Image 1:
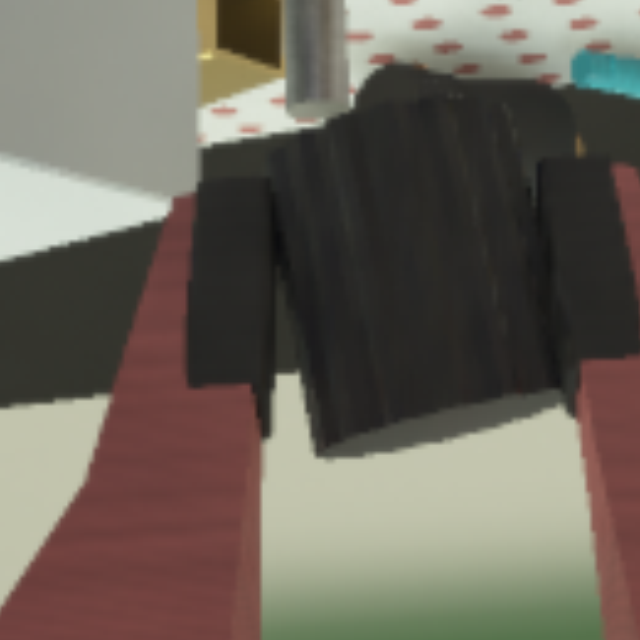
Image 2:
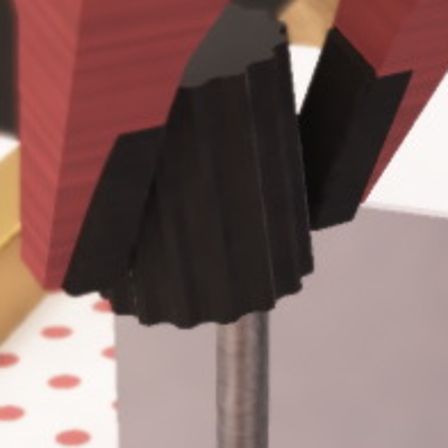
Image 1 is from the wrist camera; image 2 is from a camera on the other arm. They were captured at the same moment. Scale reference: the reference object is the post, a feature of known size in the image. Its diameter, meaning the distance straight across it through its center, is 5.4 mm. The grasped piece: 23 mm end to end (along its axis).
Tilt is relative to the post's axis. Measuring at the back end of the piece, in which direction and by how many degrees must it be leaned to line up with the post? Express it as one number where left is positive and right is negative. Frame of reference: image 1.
+9°
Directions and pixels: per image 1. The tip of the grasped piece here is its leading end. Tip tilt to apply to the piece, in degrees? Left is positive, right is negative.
-9°
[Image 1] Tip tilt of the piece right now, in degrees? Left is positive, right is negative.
+9°
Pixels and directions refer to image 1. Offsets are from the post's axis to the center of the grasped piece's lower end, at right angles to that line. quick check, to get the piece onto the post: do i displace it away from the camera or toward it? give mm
away from the camera, 2 mm
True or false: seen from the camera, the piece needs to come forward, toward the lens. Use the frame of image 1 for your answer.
False
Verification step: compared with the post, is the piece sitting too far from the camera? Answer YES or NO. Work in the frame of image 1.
NO
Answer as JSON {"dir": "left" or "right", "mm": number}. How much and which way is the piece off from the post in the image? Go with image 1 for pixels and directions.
{"dir": "right", "mm": 6}
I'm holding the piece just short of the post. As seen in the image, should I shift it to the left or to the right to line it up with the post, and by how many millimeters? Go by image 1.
To the left, 6 mm
